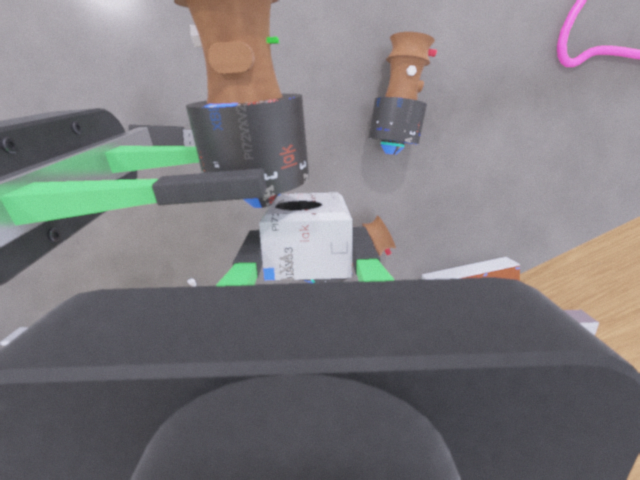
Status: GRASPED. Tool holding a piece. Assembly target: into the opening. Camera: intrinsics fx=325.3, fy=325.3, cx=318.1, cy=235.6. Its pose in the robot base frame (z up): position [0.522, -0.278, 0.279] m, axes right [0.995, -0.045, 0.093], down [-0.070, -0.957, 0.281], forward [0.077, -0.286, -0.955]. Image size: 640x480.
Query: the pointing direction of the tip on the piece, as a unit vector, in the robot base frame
[0.04, -0.98, -0.19]
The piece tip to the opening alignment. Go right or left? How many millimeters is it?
right, 15 mm
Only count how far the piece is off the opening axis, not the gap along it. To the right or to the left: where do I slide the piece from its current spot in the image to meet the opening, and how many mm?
To the right, 15 mm
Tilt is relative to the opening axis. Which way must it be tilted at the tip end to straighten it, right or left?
left
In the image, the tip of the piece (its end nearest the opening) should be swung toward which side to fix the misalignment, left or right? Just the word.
left
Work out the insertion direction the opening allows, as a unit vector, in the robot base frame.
[-0.02, -1.00, -0.03]
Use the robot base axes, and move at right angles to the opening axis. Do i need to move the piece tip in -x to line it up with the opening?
no
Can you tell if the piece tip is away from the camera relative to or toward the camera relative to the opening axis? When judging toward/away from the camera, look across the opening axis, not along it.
toward
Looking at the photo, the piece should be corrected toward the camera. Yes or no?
No
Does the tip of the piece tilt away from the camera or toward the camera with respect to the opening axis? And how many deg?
away, 8.9°
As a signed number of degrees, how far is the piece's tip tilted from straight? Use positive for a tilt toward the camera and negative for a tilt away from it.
-8.9°
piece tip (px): (262, 204)
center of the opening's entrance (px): (299, 205)
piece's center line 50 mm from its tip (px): (240, 67)
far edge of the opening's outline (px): (297, 200)
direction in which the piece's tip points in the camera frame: [0.07, 0.88, 0.46]
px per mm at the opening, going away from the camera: 0.5
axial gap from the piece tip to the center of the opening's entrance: 2 mm
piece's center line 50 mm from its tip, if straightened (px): (251, 69)
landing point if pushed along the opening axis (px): (262, 209)
